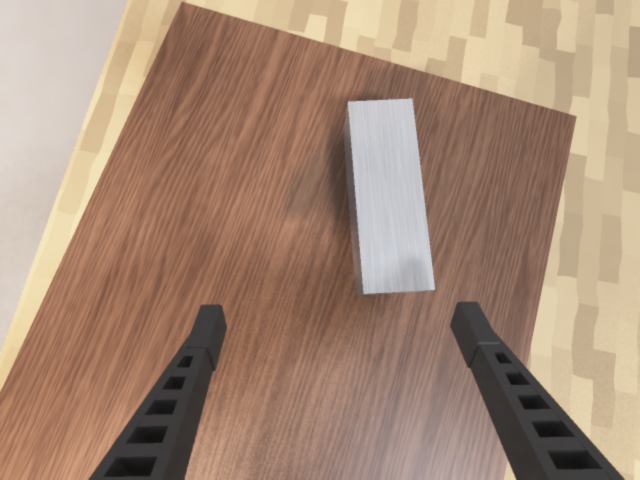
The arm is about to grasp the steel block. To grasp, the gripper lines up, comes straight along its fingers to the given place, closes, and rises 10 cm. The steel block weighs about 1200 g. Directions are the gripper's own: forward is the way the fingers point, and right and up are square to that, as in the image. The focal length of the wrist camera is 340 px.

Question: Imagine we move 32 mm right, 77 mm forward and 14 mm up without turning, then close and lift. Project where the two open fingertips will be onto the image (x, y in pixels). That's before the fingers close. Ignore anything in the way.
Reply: [302, 202] and [467, 201]

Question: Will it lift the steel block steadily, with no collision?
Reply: Yes
